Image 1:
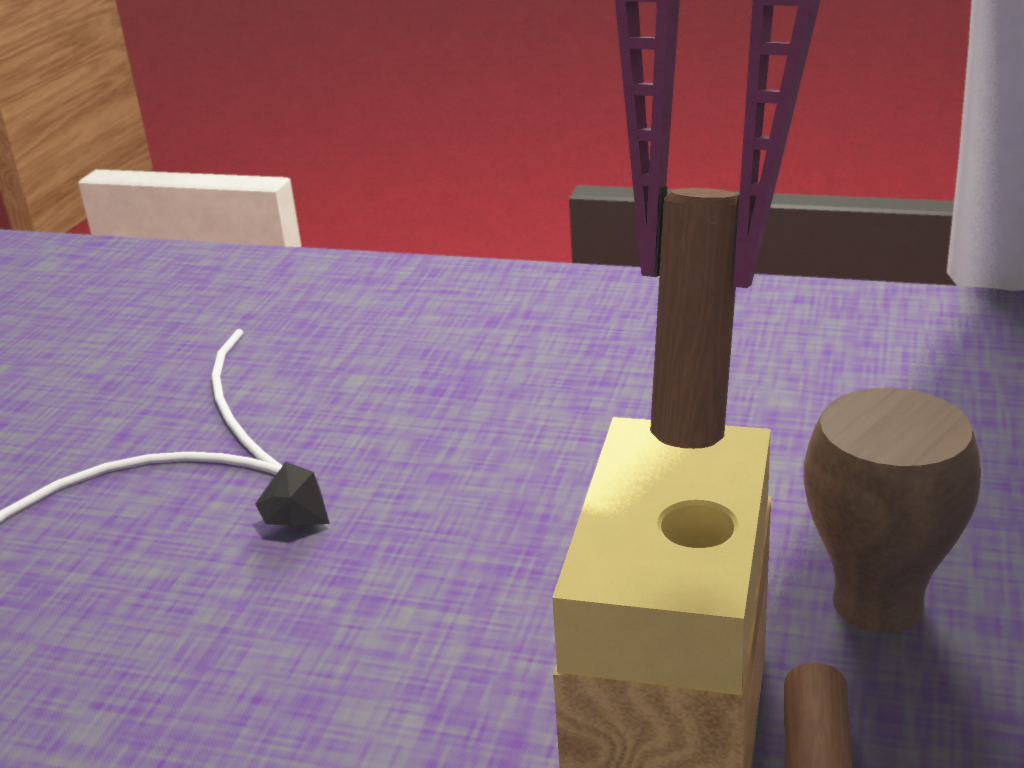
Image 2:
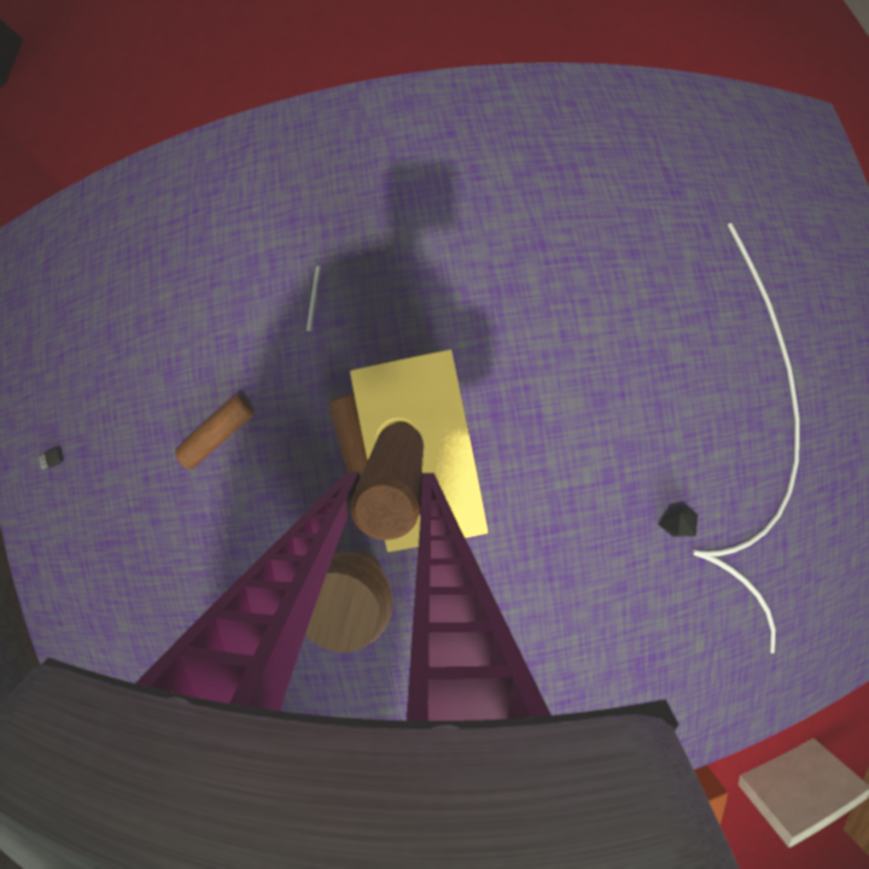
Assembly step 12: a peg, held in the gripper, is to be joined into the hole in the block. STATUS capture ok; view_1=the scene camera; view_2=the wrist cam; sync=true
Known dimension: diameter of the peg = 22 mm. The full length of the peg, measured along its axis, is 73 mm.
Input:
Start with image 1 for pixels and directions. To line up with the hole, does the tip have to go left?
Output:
No
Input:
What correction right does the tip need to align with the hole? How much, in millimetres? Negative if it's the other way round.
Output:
3
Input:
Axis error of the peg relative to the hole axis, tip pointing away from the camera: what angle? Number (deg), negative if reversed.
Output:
-14
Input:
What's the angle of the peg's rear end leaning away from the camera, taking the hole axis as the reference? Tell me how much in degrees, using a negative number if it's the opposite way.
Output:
14
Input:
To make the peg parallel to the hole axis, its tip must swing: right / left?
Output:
Right
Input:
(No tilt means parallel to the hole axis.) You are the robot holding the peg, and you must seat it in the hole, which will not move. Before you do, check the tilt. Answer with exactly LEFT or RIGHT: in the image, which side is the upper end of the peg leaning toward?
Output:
RIGHT
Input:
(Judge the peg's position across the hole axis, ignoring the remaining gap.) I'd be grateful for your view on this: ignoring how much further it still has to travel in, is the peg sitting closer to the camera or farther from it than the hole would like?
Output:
farther
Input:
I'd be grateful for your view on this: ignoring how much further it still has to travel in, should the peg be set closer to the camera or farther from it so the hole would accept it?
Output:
closer
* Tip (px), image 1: [686, 438]
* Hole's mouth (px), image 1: [697, 523]
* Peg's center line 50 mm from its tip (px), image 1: [698, 274]
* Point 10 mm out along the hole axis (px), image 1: [697, 496]
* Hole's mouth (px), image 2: [398, 441]
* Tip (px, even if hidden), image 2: [400, 444]
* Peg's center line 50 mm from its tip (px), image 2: [390, 484]
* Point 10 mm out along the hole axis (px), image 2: [396, 442]
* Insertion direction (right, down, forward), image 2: [0.02, -0.02, 1.00]
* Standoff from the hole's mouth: 30 mm
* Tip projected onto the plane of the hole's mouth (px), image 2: [405, 442]
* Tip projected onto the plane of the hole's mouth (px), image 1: [686, 519]
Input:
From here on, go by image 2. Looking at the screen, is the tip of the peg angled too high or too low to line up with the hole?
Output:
Too high
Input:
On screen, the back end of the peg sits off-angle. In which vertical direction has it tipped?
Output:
Down
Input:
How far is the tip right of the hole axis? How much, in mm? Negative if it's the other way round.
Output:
4
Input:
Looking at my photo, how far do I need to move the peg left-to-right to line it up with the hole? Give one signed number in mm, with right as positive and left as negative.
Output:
-4 mm
